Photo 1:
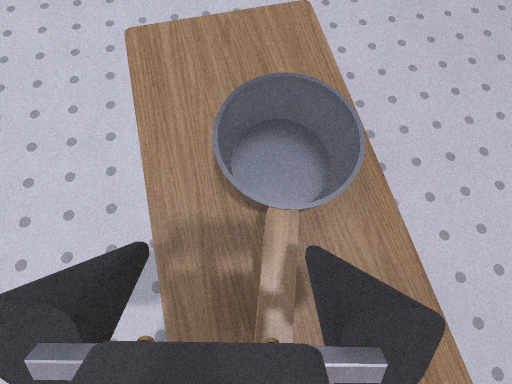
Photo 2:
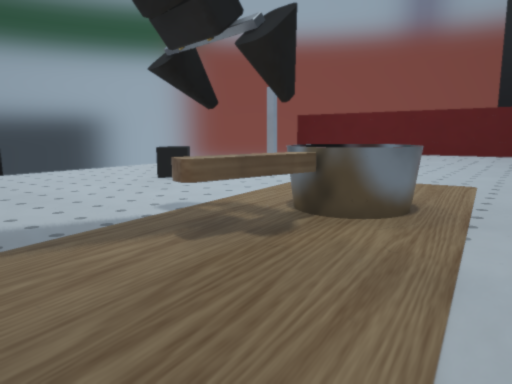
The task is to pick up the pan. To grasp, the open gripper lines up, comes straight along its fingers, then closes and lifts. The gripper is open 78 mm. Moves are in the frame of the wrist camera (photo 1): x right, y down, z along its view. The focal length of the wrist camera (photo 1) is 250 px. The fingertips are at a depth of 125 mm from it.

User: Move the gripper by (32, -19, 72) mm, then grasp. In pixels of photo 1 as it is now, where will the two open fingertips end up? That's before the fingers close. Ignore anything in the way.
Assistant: (229, 204) and (327, 206)

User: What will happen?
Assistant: It's held firmly, and lifts cleanly.

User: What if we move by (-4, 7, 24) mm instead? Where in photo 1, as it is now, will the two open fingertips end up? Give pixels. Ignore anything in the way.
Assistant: (159, 252) and (290, 255)

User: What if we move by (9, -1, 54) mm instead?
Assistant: (194, 230) and (303, 232)

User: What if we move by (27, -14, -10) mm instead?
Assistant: (200, 222) and (368, 226)

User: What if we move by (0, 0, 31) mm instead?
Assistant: (170, 238) and (296, 241)
